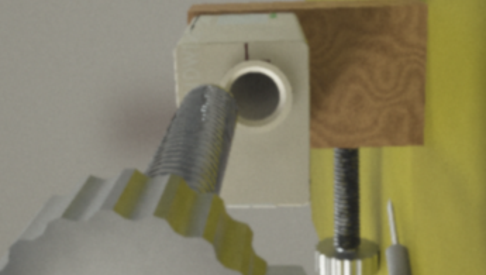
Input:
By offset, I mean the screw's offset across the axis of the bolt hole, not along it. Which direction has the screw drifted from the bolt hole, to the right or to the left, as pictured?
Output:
It has drifted to the left.
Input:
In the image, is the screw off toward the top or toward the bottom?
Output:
Top
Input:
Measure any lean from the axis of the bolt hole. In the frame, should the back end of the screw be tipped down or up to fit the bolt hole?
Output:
up
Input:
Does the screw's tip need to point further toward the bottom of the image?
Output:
Yes
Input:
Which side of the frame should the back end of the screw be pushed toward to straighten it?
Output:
Right
